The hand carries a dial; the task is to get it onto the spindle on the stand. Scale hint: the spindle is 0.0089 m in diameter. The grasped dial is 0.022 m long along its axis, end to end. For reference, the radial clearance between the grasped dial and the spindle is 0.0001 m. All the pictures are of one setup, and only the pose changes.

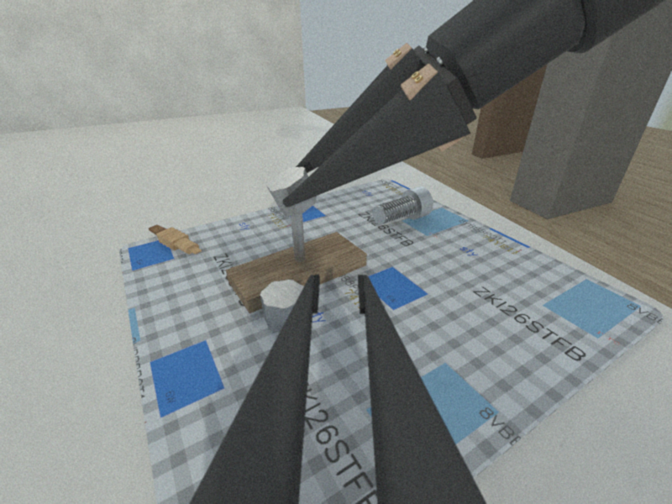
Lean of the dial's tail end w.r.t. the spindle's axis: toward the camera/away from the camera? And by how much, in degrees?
toward, 4 deg
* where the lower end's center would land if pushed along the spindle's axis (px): (300, 214)
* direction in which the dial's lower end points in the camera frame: [0.36, 0.72, 0.60]

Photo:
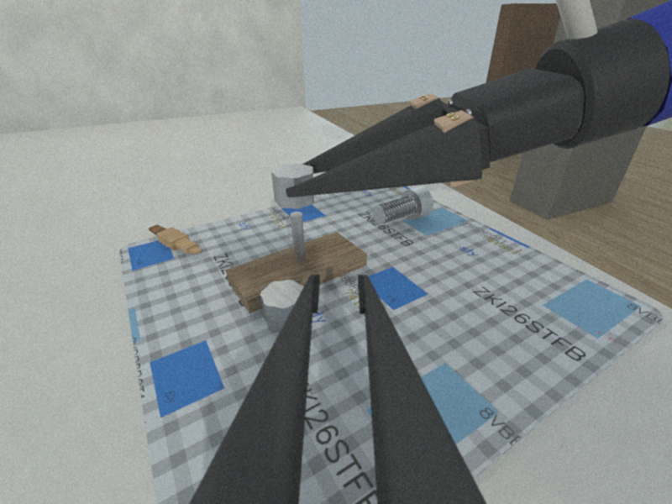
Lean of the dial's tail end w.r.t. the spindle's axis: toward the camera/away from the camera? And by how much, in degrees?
0 deg
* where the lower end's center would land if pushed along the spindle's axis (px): (296, 214)
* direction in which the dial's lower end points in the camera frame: [0.01, 0.84, 0.54]

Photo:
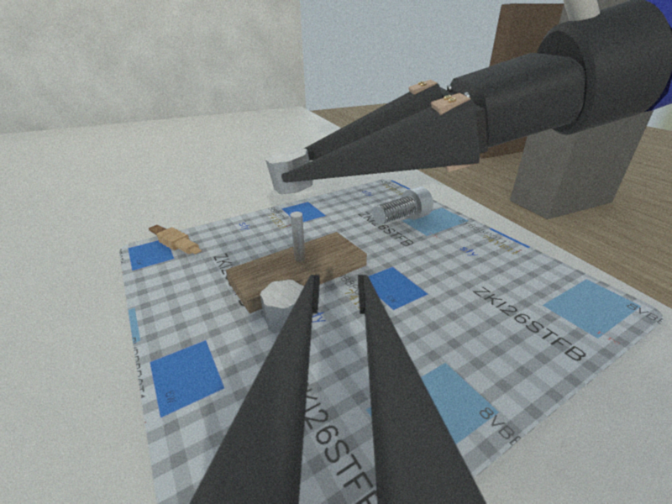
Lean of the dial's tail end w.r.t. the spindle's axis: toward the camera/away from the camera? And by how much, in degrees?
away, 2 deg
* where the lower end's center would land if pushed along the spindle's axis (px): (296, 212)
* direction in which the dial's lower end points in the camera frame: [0.18, 0.83, 0.53]

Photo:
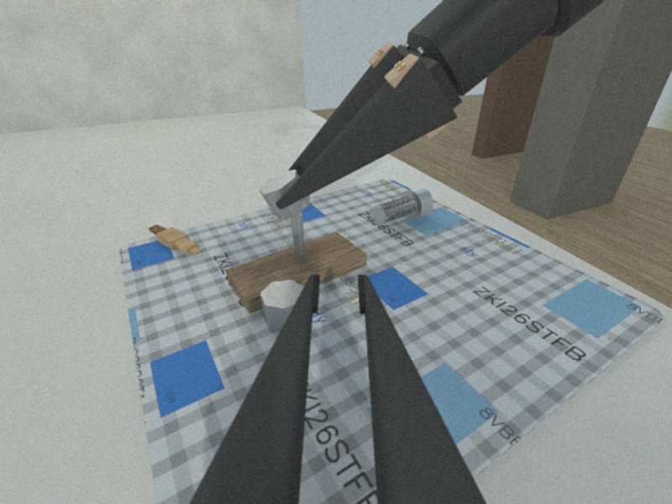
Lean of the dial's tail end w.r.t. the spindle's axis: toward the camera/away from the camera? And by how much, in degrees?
toward, 1 deg
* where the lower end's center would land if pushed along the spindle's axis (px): (293, 215)
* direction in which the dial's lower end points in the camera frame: [0.41, 0.73, 0.55]

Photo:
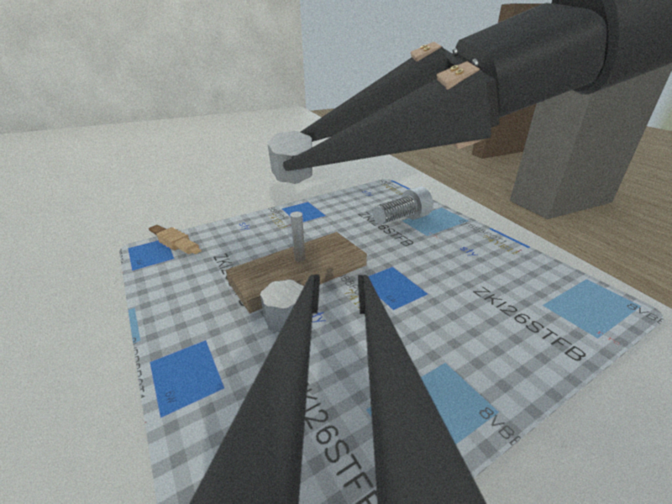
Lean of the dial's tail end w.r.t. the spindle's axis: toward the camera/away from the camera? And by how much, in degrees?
toward, 17 deg
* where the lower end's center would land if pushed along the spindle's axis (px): (296, 212)
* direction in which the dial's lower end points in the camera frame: [-0.01, 0.65, 0.76]

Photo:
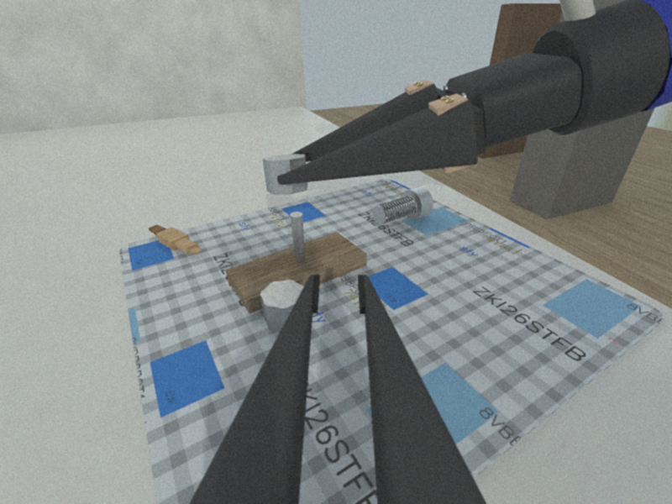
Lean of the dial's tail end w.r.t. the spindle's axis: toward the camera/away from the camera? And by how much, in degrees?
away, 10 deg
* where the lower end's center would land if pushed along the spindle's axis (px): (290, 216)
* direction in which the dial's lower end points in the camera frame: [0.06, 0.92, 0.39]

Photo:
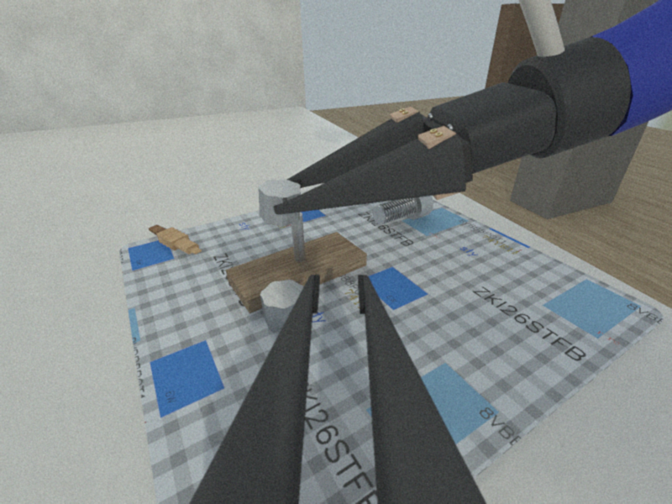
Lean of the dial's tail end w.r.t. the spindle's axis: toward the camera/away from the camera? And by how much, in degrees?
toward, 3 deg
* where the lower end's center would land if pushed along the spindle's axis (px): (280, 218)
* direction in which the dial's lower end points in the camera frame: [-0.10, 0.81, 0.57]

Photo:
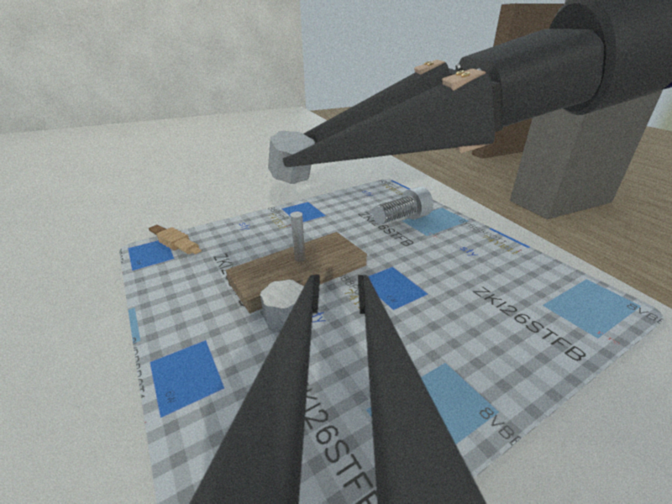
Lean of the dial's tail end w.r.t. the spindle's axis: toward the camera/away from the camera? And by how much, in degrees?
toward, 16 deg
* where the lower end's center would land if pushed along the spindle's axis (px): (293, 214)
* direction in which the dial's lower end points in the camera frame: [-0.20, 0.67, 0.72]
